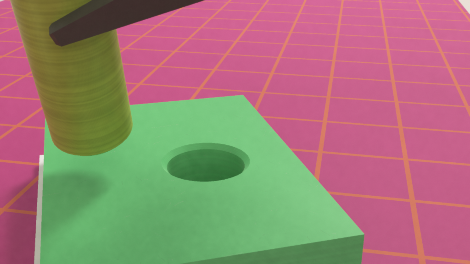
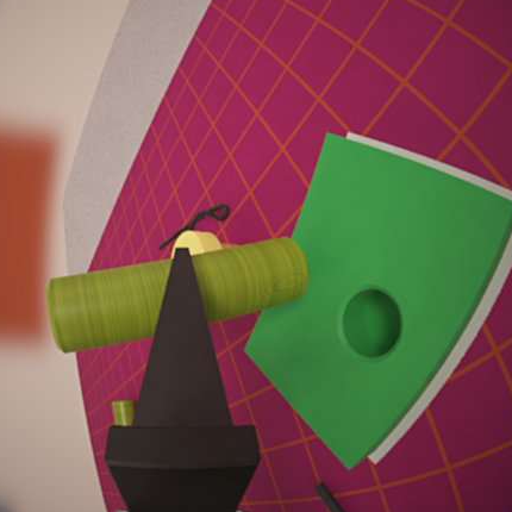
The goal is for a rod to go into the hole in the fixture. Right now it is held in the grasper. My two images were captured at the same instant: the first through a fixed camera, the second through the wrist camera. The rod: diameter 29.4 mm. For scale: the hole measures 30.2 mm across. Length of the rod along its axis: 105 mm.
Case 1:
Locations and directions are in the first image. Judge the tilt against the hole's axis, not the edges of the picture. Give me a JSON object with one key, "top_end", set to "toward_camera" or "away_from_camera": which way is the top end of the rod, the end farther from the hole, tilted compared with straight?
{"top_end": "toward_camera"}

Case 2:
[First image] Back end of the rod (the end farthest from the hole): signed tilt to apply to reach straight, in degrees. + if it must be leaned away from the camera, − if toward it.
17°

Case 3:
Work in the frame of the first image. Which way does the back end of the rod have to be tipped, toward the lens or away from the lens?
Away from the lens

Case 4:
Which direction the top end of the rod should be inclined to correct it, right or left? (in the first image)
It should be inclined to the right.

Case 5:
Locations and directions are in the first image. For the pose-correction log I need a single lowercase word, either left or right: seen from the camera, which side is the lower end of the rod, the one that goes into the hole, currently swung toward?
right

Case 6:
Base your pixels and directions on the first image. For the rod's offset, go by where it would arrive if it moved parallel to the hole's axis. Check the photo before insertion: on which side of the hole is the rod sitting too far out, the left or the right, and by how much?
The left, 41.3 mm

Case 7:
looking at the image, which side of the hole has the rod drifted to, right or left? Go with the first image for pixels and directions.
left

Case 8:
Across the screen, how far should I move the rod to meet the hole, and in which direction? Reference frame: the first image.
41.3 mm to the right
